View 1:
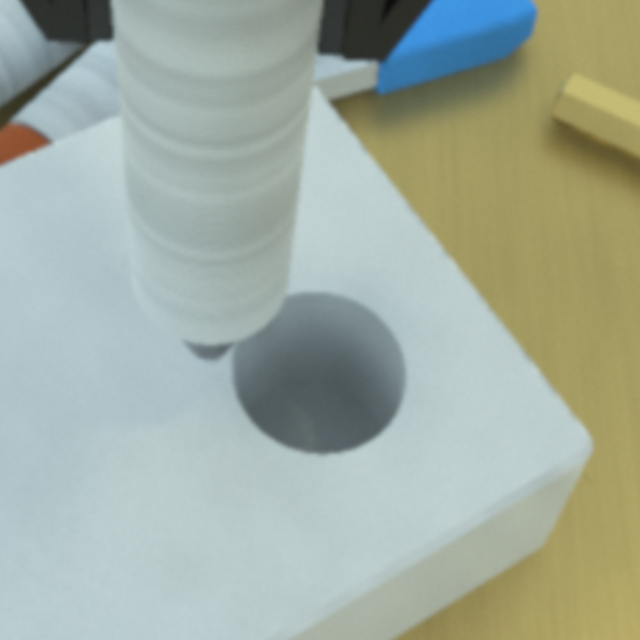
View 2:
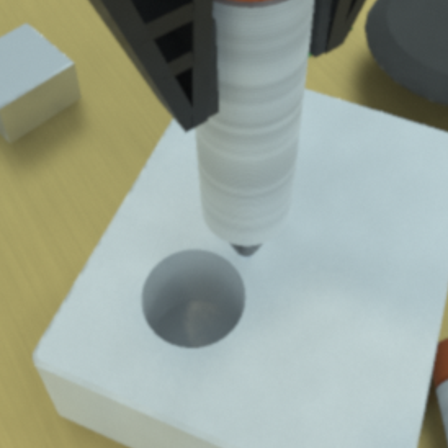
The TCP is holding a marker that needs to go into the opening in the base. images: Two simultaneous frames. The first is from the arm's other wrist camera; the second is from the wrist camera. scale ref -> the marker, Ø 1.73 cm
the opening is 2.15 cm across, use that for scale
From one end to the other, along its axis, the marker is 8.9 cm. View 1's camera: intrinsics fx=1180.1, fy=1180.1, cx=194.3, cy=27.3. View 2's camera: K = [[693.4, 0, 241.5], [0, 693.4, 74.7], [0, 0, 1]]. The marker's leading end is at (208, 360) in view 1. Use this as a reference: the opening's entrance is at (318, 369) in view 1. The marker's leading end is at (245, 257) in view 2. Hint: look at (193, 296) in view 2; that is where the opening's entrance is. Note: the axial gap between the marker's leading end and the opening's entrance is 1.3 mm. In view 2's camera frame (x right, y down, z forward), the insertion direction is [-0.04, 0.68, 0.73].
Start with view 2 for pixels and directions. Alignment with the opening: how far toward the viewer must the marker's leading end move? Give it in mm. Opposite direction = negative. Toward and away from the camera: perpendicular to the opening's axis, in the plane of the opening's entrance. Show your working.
View 2: leading end at (245, 257), opening at (193, 296)
View 1: leading end at (208, 360), opening at (318, 369)
Let g be the gap along the axis, d the offset away from view 2's camera, and s the offset to the right in view 2
s ≈ 10.7 mm
In view 2 it looks 7.3 mm out along the axis: 0.43 g + 0.9 d - 0.07 s = 7.3
In view 1 it looks -0.5 mm out along the axis: 0.44 g - 0.75 d + 0.49 s = -0.5
Solving: g = 1.2 mm, d = 8.4 mm
Answer: 8.4
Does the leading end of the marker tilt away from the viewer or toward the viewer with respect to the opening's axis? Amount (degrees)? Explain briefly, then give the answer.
If it were straight, the marker would be seen about 28° from end-on
It's seen about 27° from end-on
Its top leans 28 - 27 = 1° toward the viewer, so its leading end points away from the viewer
Answer: away, 1 deg
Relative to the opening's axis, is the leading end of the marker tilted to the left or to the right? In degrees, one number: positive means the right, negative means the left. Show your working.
Leading end at (245, 257)
50 mm back along its center line: (247, 109)
If it were straight, that would be at (258, 104)
The difference has a component of 11.1 px to the left
At about 6.25 px/mm, that's 11.1 / 6.25 = 1.8 mm
Its top leans asin(1.8 / 50) = 2° that way, so its leading end points to the right
Answer: 2
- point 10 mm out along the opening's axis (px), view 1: (321, 330)
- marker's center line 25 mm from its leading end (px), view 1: (210, 254)
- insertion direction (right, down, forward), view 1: [0.04, 0.67, 0.74]
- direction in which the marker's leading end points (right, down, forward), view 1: [0.00, 0.67, 0.75]
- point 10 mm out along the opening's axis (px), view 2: (193, 273)
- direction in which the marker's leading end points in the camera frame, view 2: [0.00, 0.67, 0.75]
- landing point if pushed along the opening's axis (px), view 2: (245, 260)
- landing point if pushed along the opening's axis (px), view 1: (208, 365)
